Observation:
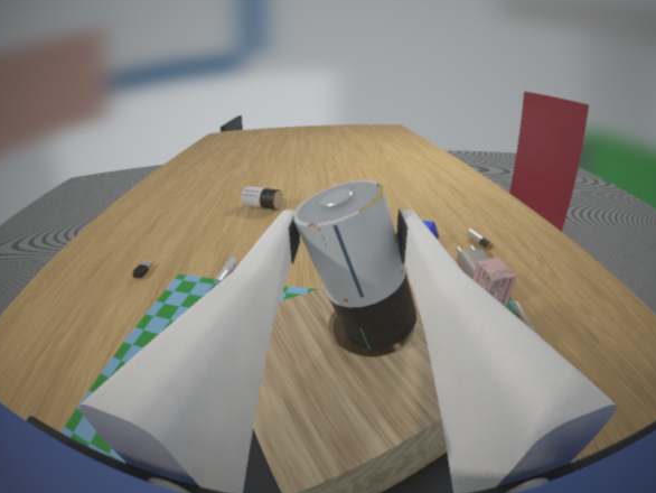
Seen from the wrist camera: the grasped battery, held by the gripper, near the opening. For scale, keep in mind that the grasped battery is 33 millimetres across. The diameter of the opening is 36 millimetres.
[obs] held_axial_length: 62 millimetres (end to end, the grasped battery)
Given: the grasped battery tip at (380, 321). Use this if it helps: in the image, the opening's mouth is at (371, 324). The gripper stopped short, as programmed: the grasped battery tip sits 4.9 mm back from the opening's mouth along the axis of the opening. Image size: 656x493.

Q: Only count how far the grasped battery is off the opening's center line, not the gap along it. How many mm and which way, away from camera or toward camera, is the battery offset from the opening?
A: 2.6 mm toward the camera.
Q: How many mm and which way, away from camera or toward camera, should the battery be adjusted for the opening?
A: 2.6 mm away from the camera.
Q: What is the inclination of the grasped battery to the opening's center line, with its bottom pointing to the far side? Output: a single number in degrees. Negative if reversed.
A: 2
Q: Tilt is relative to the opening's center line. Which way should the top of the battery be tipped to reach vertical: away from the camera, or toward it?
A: away
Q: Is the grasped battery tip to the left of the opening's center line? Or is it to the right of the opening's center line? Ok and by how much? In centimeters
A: Right, 0.41 cm
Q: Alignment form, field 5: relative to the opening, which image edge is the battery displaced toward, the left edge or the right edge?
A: Right edge
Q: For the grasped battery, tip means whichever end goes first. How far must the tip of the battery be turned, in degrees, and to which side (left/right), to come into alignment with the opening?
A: 18 degrees, left
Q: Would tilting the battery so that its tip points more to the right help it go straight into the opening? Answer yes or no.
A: no
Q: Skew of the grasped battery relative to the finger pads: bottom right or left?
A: Right
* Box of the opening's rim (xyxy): [332, 299, 410, 353]
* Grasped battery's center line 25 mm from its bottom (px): (365, 279)
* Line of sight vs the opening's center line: 45°
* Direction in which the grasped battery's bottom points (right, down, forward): [0.30, 0.85, 0.42]
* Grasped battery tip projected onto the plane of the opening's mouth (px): (380, 328)
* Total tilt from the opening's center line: 18°
